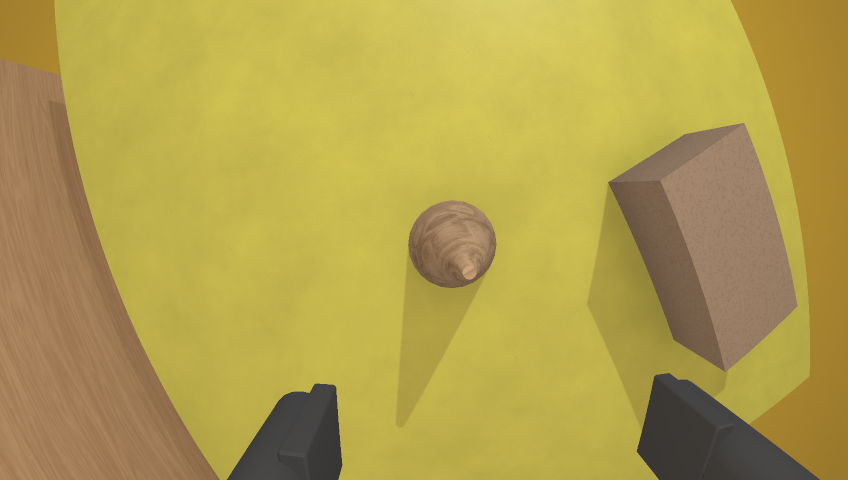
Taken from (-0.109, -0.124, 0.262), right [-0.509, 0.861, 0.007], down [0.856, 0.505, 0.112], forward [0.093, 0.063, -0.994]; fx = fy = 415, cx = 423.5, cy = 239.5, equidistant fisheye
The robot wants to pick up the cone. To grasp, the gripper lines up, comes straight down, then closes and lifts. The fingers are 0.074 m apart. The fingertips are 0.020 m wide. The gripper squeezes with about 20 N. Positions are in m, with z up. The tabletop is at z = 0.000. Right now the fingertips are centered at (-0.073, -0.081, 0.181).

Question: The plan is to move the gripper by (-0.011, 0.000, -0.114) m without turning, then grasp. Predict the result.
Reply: It's held firmly, and lifts cleanly.

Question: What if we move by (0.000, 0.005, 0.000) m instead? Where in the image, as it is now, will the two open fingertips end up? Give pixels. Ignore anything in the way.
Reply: (358, 437) and (656, 421)

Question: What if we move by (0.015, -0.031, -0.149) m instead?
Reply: (328, 280) and (457, 282)

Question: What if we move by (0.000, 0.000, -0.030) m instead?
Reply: (358, 373) and (599, 368)

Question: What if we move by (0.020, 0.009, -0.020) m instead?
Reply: (350, 453) and (596, 445)
